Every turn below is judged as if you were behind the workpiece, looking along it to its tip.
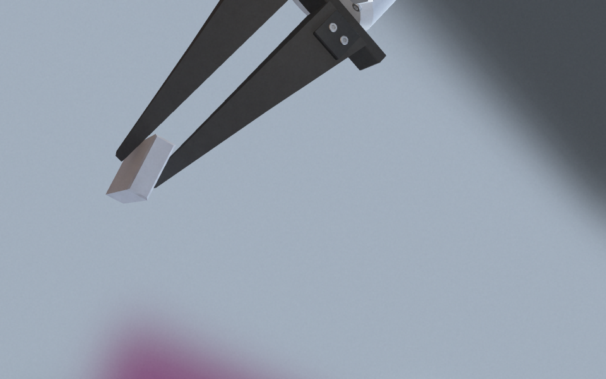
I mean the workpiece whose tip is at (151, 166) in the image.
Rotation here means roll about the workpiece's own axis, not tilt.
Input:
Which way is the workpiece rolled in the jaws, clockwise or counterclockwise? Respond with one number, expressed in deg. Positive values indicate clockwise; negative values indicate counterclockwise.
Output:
17
